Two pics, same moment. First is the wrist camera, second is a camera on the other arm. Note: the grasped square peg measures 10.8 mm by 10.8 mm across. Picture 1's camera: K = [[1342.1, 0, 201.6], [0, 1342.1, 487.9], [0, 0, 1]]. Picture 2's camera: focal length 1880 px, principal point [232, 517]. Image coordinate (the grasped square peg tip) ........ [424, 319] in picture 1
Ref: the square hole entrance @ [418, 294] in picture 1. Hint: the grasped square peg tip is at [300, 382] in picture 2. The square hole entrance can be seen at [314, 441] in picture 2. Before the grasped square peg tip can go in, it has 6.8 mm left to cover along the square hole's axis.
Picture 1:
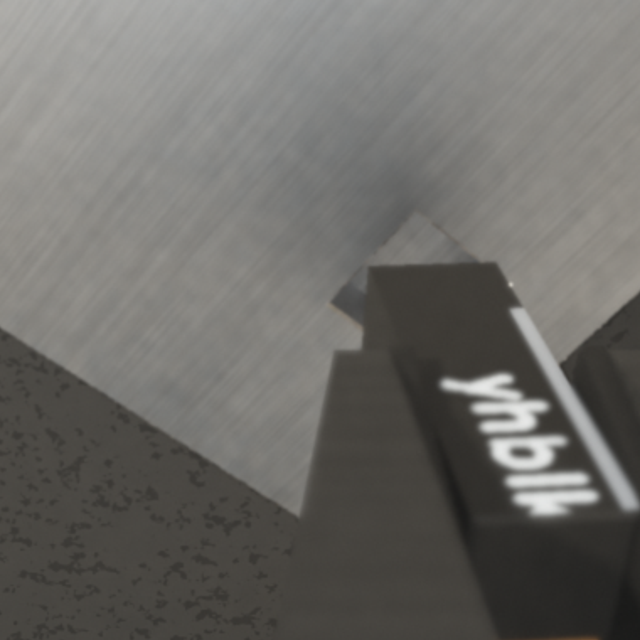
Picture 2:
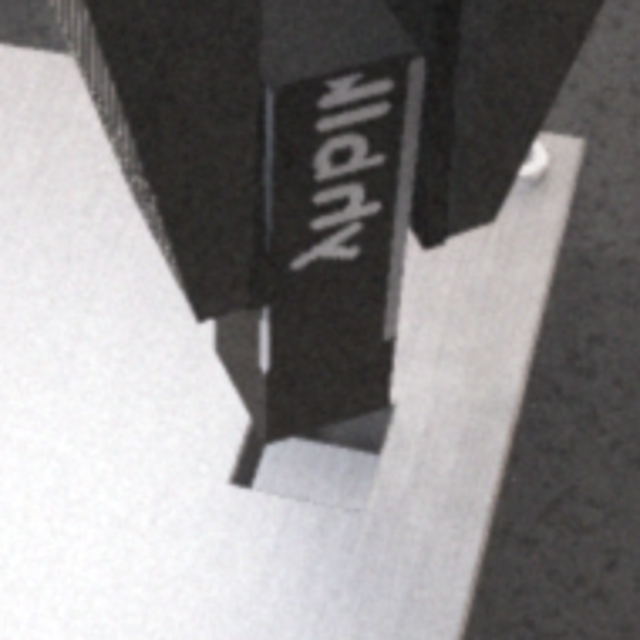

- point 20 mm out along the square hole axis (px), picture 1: [453, 417]
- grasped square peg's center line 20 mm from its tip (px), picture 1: [482, 446]
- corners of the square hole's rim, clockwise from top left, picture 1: [416, 213], [507, 284], [420, 369], [329, 304]
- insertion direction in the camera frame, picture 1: [-0.01, -0.60, 0.80]
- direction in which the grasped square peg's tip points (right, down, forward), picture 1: [-0.08, -0.57, 0.82]
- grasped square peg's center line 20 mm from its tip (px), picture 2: [309, 201]
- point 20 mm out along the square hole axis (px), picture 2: [310, 285]
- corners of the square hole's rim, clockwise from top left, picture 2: [266, 377], [395, 402], [364, 509], [230, 482]
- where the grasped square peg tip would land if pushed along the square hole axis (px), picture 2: [302, 432]
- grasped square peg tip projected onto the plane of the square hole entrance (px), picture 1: [414, 281]

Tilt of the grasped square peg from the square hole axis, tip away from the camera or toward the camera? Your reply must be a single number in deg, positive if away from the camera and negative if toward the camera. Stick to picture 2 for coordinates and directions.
-3

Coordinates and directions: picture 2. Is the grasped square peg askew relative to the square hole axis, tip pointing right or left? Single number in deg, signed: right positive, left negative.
-3

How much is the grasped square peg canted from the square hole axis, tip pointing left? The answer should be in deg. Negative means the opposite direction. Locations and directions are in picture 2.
3

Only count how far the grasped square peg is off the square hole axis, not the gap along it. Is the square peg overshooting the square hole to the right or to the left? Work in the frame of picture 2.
left

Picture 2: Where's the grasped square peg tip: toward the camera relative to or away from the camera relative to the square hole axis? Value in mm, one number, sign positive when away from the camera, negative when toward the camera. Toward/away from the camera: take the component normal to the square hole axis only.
1.0
